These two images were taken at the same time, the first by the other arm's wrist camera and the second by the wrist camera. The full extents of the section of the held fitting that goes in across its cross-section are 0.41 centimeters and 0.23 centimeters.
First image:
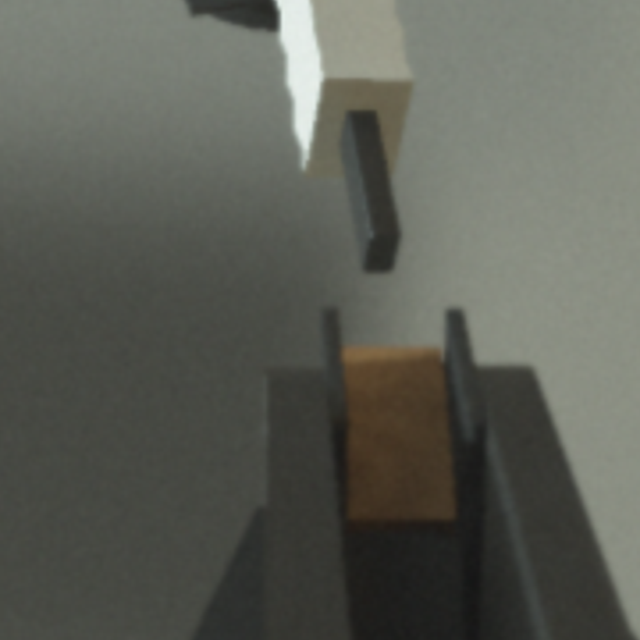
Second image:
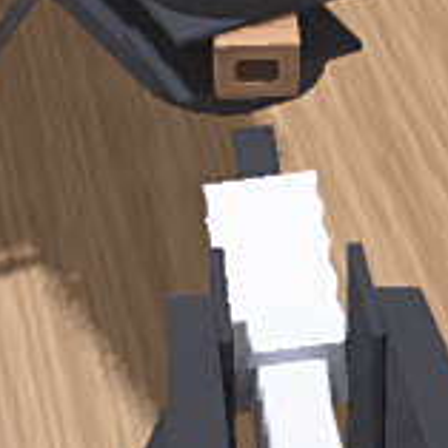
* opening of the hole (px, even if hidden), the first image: (386, 386)
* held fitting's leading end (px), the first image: (381, 254)
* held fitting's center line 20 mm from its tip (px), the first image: (343, 56)
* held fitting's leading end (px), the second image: (253, 136)
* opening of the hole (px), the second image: (257, 71)
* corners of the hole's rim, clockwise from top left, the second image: (234, 60), (280, 59), (280, 81), (234, 83)
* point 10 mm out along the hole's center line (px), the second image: (264, 131)
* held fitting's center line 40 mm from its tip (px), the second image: (294, 417)
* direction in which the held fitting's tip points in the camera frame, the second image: [-0.03, -0.48, 0.87]
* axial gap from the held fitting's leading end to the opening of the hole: 10.5 mm
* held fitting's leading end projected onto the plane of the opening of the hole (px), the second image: (246, 72)
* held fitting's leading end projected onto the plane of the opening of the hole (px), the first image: (389, 376)
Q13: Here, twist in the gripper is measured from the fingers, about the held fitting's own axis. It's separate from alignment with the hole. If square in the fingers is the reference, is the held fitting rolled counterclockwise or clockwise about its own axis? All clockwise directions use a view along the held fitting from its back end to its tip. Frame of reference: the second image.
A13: counterclockwise
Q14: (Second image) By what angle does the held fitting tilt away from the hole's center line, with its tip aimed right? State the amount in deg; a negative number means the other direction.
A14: -1
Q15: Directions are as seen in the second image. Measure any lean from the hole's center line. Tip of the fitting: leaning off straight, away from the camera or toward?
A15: Away
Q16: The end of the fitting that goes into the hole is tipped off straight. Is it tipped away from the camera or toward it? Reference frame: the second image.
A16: away
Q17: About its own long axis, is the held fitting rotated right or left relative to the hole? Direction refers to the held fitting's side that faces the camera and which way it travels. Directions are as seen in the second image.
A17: left
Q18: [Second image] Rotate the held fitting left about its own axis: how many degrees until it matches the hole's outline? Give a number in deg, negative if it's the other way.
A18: -6
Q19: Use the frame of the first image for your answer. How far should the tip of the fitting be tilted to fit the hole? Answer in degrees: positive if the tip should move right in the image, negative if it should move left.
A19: -6°
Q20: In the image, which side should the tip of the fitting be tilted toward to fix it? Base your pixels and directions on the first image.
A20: Left
